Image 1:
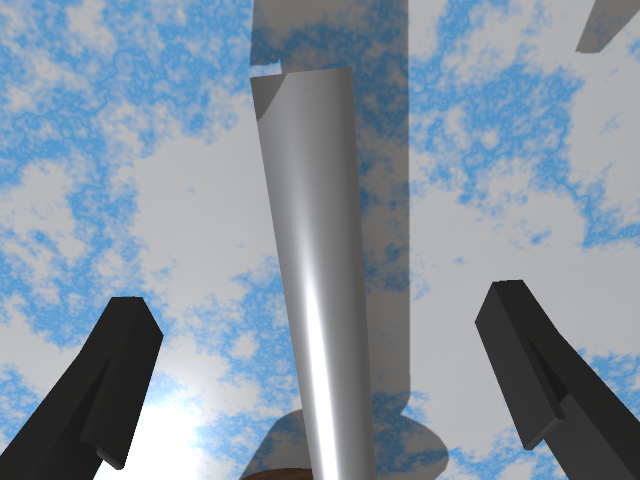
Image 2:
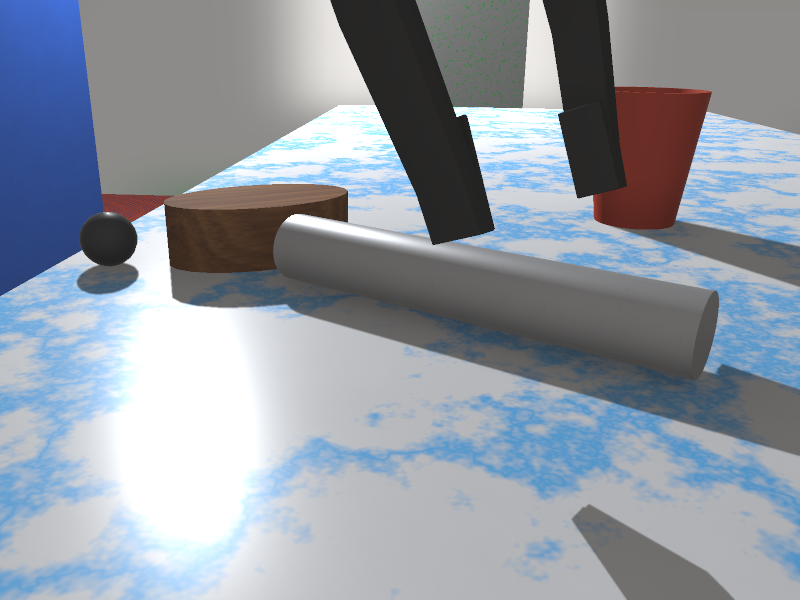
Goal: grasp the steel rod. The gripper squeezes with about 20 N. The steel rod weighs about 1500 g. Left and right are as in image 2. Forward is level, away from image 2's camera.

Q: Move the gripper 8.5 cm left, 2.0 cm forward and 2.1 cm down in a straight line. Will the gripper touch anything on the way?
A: No
